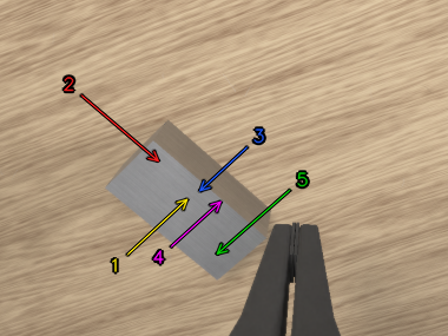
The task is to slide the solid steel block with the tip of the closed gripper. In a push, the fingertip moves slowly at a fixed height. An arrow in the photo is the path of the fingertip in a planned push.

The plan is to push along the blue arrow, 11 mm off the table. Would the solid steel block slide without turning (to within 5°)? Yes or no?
Yes
